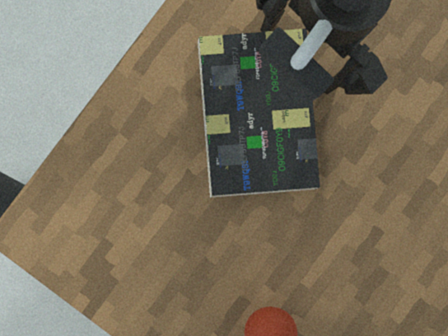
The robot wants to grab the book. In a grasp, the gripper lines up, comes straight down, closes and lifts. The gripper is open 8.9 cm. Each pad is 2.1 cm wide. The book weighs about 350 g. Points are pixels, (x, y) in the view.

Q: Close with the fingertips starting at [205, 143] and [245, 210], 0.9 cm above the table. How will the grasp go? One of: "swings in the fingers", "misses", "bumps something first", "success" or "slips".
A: bumps something first
